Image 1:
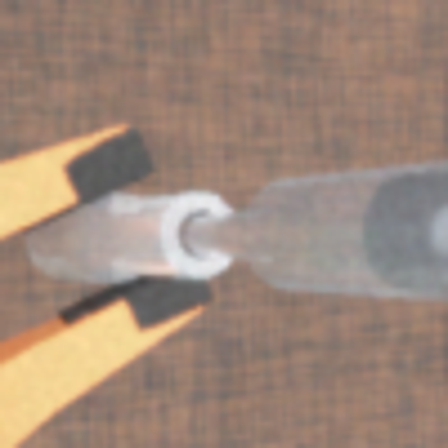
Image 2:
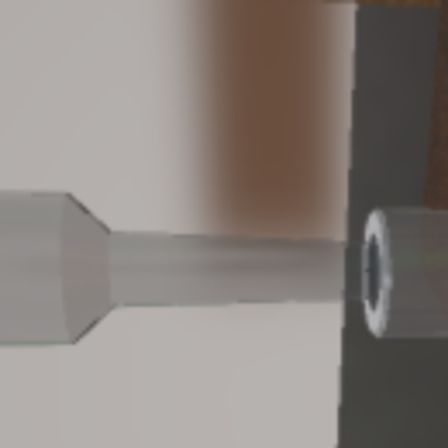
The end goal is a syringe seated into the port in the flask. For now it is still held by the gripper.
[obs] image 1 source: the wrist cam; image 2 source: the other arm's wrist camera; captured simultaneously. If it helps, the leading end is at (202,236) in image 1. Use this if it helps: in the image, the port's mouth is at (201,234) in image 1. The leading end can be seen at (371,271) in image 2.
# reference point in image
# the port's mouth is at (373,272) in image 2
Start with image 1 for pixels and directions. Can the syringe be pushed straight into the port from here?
Yes. It's lined up and straight, so push it straight in.
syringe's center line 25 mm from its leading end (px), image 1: (299,234)
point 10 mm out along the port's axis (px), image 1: (236,233)
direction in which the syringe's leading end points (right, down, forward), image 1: [-0.39, -0.08, 0.92]
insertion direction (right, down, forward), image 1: [-0.40, -0.08, 0.92]
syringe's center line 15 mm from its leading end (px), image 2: (185,270)
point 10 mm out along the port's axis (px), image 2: (251,272)
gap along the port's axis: 0 mm
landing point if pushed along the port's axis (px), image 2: (373,271)
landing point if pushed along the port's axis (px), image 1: (202,236)
